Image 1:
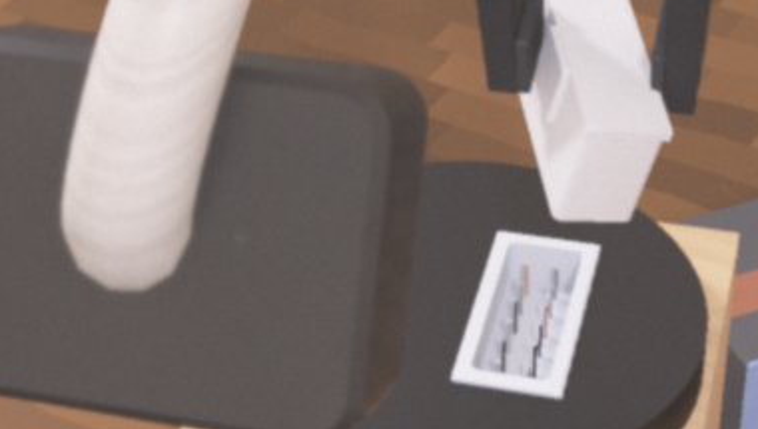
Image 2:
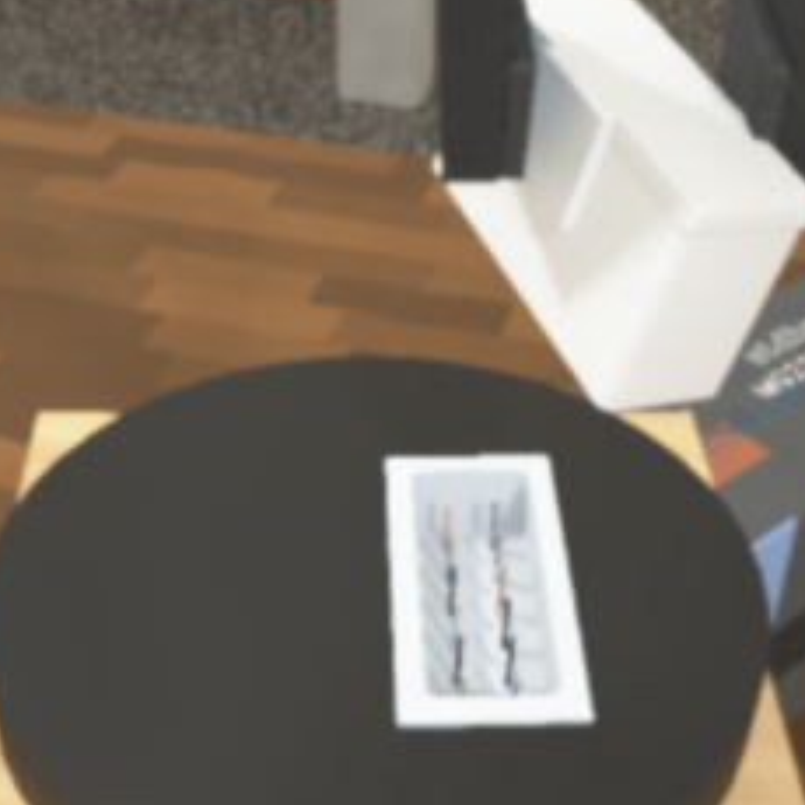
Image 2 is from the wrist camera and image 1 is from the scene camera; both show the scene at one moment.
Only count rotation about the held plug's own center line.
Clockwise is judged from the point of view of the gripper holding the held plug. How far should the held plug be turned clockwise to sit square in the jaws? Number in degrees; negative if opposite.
+22
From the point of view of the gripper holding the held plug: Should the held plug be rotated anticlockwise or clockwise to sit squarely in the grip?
Clockwise
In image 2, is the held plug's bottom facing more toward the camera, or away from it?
Away
